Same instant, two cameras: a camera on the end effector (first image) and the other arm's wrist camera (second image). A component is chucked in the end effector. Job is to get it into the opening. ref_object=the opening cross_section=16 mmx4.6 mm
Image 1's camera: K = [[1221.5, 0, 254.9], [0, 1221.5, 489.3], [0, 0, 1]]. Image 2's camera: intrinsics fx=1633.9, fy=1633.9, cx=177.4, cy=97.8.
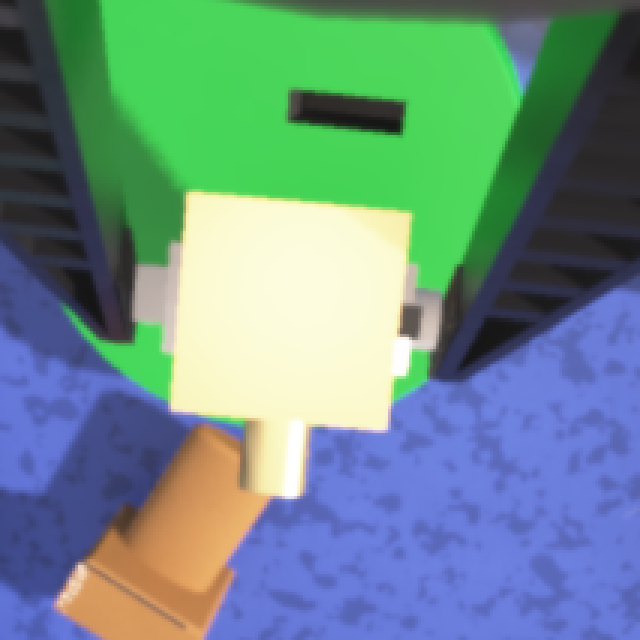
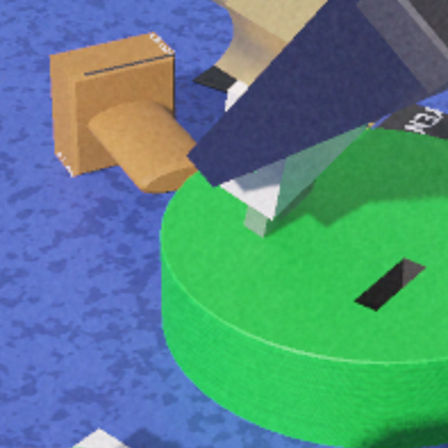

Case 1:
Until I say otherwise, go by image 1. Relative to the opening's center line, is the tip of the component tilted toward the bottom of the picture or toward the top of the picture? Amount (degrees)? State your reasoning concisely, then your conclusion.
Tip at (289, 300)
30 mm back along its center line: (289, 307)
If it were straight, that would be at (243, 367)
The difference has a component of 59.4 px toward the top of the picture
At about 7.95 px/mm, that's 59.4 / 7.95 = 7.5 mm
Its tail end leans asin(7.5 / 30) = 14° that way, so its tip points toward the bottom of the picture
Final answer: Down, 14°
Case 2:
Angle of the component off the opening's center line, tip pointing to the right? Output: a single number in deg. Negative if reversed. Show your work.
Tip at (289, 300)
30 mm back along its center line: (289, 307)
If it were straight, that would be at (243, 367)
The difference has a component of 43.1 px to the right
At about 8.13 px/mm, that's 43.1 / 8.13 = 5.3 mm
Its tail end leans asin(5.3 / 30) = 10° that way, so its tip points to the left
Final answer: -10
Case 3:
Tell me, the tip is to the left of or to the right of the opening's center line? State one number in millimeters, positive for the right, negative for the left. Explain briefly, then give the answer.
Tip at (289, 300), opening at (345, 112)
Gap along the axis ≈ 1.9 mm
Pushed straight in, it lands at (291, 296)
Its miss has a component of 50.0 px to the left
Scale that way ≈ 7.06 px/mm
Offset = 50.0 / 7.06 = 7.1 mm
Final answer: -7.1
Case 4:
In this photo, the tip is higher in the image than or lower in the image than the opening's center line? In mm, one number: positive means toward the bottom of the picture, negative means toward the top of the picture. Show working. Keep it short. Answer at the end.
Tip at (289, 300), opening at (345, 112)
Gap along the axis ≈ 1.9 mm
Pushed straight in, it lands at (291, 296)
Its miss has a component of 186.5 px toward the bottom of the picture
Scale that way ≈ 7.17 px/mm
Offset = 186.5 / 7.17 = 26.0 mm
Final answer: 26.0
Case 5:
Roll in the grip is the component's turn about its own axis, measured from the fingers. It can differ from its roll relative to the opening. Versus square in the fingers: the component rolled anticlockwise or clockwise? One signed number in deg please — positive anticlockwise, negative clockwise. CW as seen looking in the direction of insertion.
1
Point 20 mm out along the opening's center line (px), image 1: (321, 134)
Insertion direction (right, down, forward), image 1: [0.21, -0.41, 0.89]
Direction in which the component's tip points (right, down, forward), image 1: [0.03, -0.18, 0.98]
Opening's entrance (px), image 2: (390, 283)
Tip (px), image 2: (278, 208)
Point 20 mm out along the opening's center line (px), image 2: (397, 182)
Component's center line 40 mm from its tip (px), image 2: (314, 48)
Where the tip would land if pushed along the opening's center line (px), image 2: (278, 217)
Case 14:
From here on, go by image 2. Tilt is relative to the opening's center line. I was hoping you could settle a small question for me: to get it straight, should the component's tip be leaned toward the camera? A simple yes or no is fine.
Yes
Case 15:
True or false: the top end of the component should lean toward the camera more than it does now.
False
